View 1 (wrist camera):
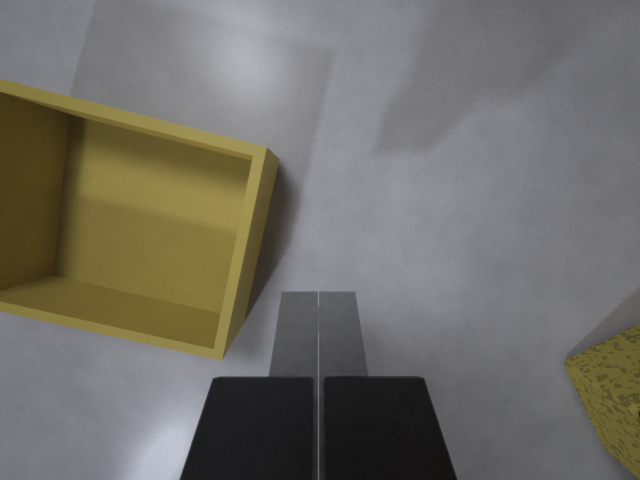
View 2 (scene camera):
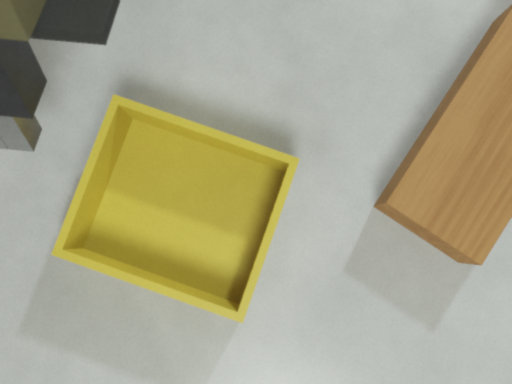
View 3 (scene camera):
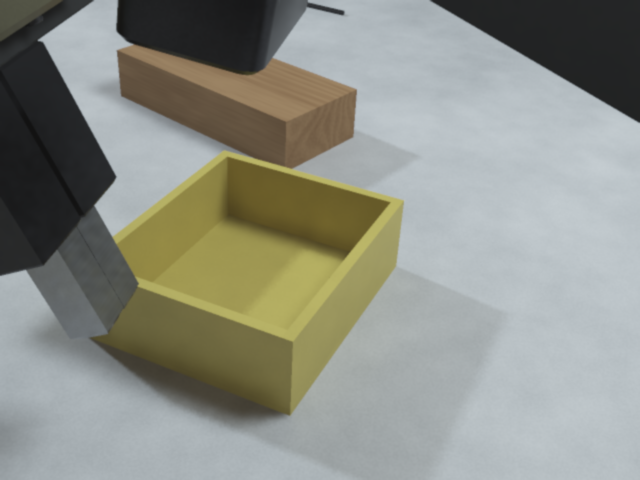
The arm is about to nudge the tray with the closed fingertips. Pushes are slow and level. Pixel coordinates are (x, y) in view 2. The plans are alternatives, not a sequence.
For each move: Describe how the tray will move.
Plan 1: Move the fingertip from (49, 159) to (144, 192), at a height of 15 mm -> It slides along with almost no turn.
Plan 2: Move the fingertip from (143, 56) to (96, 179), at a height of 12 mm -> It slides, and turns counterclockwise by about 30° (seen from above).
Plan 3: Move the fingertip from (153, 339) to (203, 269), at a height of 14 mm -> It slides, and turns counterclockwise by about 20° (seen from above).
